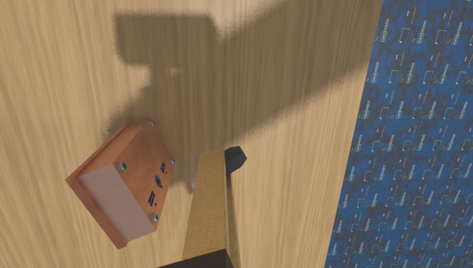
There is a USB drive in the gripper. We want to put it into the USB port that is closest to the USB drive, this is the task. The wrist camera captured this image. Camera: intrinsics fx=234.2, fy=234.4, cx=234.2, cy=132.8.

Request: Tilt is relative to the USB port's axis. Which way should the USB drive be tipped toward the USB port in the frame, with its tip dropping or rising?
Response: rising
